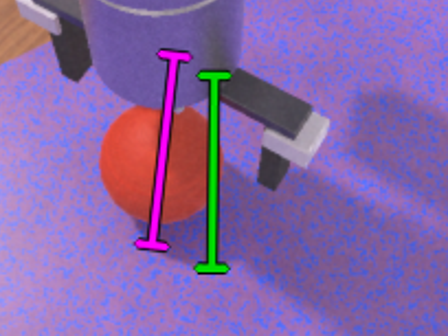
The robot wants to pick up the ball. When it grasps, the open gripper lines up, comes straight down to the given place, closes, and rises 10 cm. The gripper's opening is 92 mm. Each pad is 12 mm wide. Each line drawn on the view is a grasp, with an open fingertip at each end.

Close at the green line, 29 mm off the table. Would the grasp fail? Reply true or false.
true
